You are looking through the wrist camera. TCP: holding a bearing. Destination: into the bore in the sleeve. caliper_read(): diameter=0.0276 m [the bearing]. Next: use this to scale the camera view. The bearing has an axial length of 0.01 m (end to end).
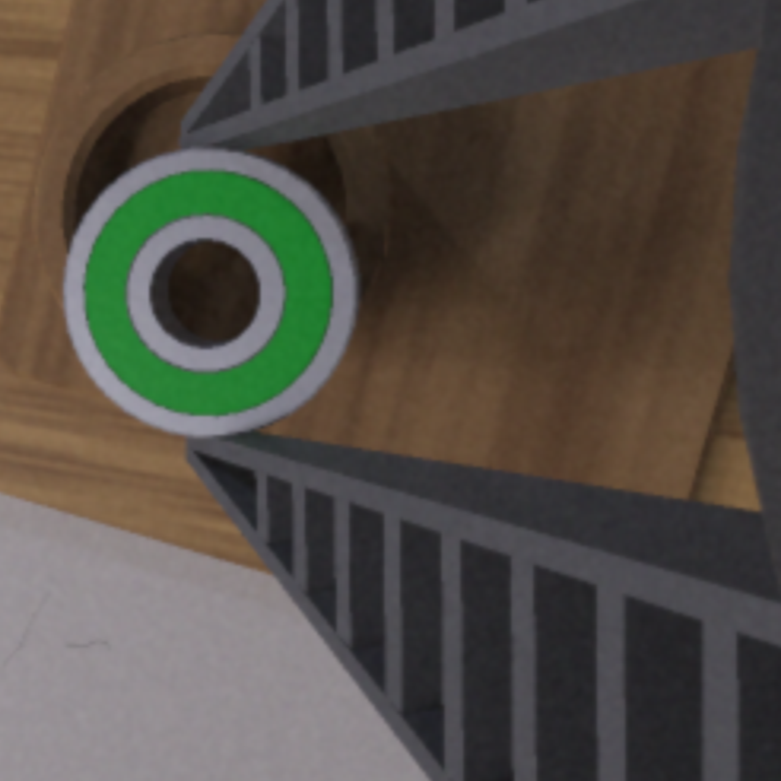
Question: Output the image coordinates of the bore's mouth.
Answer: (204, 210)
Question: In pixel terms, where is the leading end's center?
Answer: (218, 289)
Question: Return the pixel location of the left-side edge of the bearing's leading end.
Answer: (87, 289)
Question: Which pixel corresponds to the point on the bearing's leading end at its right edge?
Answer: (360, 290)
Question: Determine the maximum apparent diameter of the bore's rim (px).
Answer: 276 px
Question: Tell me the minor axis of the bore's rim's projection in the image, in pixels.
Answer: 267 px
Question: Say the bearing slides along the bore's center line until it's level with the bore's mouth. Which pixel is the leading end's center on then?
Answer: (221, 289)
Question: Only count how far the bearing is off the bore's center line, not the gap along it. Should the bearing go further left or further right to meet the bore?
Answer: left
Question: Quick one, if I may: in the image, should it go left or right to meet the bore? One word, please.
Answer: left
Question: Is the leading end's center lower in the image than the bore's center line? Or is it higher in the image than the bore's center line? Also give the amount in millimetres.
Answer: lower, 8.3 mm
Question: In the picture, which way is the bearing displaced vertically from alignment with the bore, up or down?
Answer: Down
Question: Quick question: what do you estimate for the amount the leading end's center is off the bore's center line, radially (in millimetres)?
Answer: 8.5 mm
